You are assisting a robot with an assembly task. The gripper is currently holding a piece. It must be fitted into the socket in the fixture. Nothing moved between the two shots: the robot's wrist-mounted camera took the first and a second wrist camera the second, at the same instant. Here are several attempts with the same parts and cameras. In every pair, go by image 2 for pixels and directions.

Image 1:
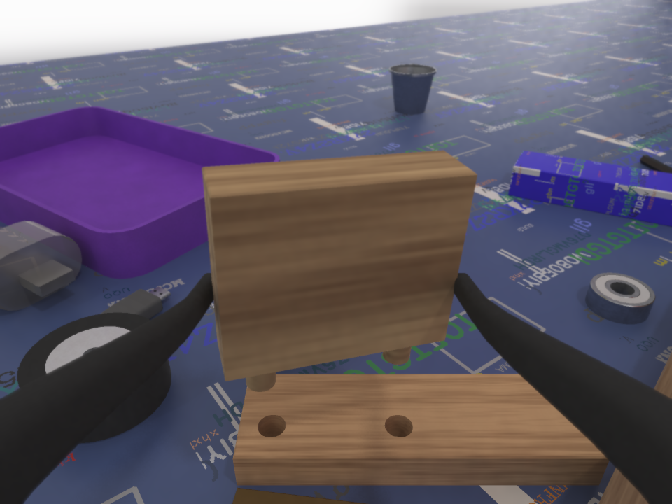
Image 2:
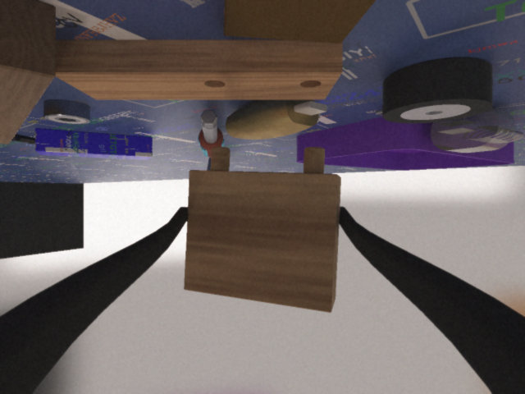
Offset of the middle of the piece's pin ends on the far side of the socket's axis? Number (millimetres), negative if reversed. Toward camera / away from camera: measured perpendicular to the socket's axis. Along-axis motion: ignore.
-2.9
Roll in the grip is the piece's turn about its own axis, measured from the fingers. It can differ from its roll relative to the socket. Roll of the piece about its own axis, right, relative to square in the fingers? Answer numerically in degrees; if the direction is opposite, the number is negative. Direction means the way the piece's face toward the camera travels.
-18
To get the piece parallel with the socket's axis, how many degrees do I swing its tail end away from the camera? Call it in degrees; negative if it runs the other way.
-1
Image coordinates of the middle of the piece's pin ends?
(265, 147)
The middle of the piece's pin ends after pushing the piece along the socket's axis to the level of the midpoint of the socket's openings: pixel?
(265, 81)

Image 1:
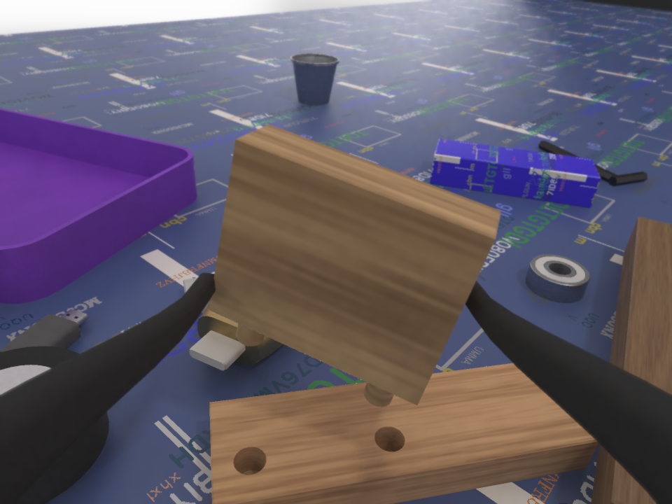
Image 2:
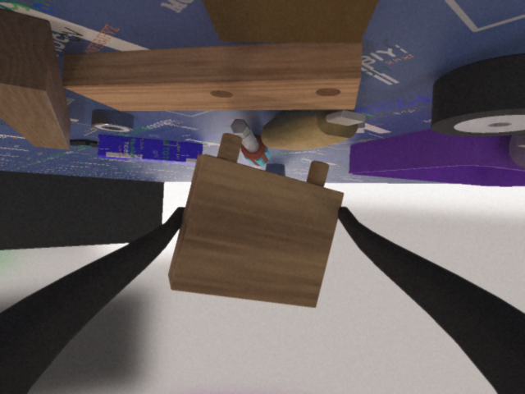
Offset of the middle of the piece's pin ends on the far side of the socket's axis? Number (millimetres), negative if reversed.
11.9
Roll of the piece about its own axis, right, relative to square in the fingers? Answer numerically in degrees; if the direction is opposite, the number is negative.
20
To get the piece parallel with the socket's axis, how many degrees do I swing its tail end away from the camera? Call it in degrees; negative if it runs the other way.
0
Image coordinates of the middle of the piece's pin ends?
(279, 149)
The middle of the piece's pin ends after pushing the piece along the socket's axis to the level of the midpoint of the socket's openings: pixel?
(281, 103)
